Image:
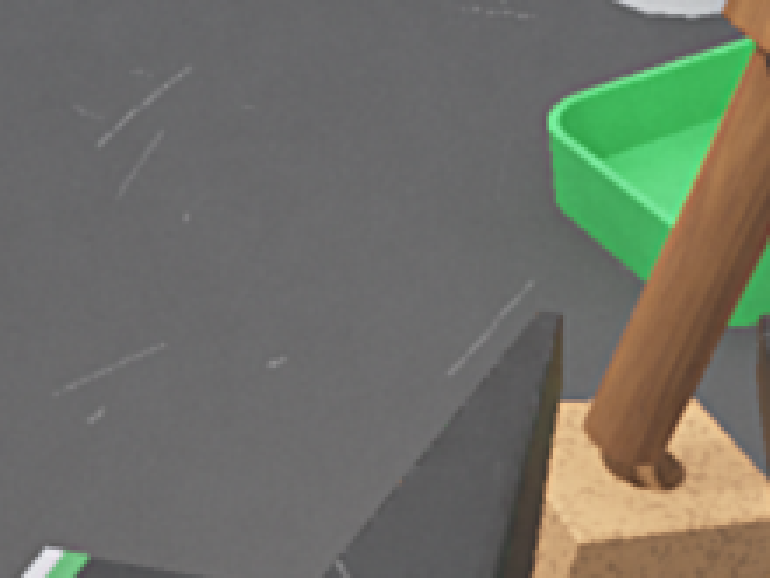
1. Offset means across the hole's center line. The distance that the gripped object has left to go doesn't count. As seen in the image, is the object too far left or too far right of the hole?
Too far left
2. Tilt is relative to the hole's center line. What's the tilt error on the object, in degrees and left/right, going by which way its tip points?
7° left
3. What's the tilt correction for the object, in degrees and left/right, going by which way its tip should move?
7° right
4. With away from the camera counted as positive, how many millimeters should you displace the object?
5 mm
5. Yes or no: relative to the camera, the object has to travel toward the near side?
No
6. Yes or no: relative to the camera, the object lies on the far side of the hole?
No
